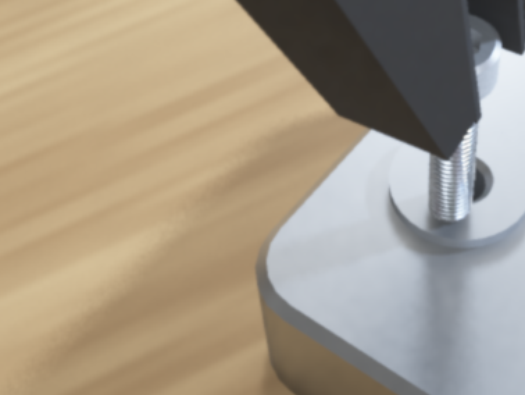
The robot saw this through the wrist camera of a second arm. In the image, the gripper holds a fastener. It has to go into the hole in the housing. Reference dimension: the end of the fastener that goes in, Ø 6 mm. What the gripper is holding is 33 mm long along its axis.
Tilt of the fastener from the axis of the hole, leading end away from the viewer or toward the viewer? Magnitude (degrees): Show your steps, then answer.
If it were straight, the fastener would be seen about 35° from end-on
It's seen about 33° from end-on
Its upper end leans 35 - 33 = 2° toward the viewer, so its leading end points away from the viewer
Final answer: 2° away
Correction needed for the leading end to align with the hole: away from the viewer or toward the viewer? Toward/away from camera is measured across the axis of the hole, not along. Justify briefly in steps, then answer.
Leading end at (449,204), hole at (461,179)
Gap along the axis ≈ 0.2 mm
Pushed straight in, it lands at (449,205)
Its miss has a component of 27.1 px toward the viewer
Scale that way ≈ 6.05 px/mm
Offset = 27.1 / 6.05 = 4.5 mm
Final answer: Away
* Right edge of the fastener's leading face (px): (471,206)
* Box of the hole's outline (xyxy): [436, 159, 486, 199]
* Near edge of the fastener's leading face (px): (447,222)
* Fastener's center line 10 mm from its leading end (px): (452,160)
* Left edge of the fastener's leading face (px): (427,202)
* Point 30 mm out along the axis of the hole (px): (475,25)
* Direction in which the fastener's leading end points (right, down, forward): [0.01, 0.54, 0.84]
